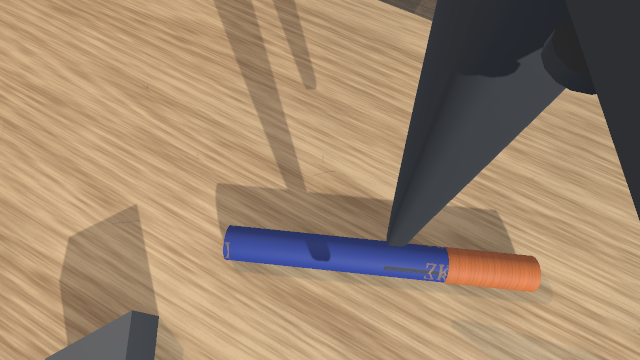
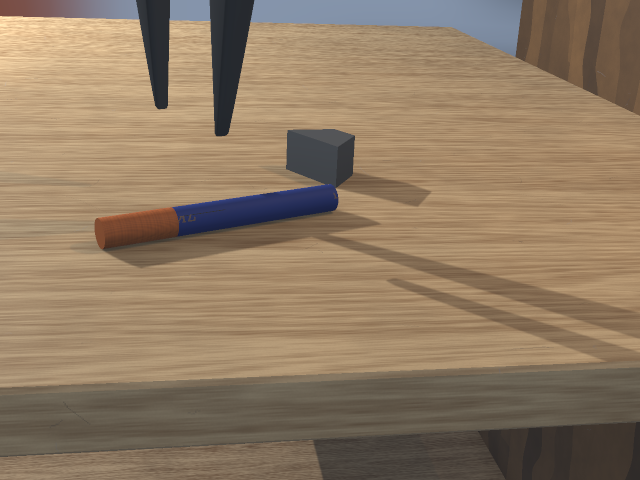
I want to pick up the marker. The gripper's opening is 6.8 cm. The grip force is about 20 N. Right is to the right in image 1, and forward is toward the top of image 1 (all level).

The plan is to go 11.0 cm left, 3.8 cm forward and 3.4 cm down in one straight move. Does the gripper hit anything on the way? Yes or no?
Yes
